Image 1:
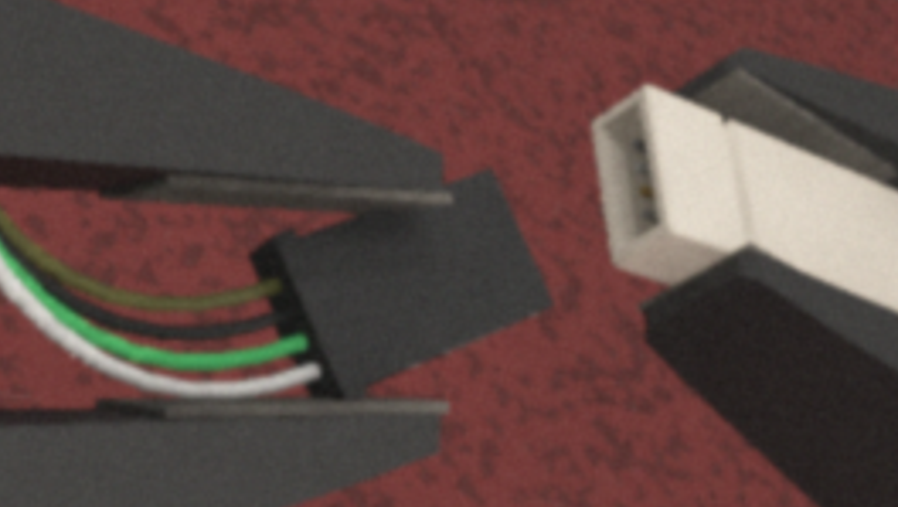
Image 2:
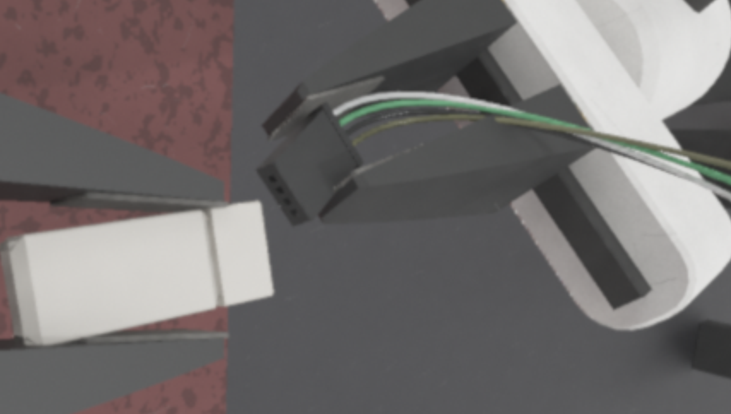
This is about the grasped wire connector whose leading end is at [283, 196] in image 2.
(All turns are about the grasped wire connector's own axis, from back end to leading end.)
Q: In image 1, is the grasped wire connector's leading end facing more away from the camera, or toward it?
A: Away
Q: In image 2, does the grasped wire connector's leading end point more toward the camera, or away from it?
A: Toward
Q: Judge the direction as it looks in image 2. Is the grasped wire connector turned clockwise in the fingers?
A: Yes
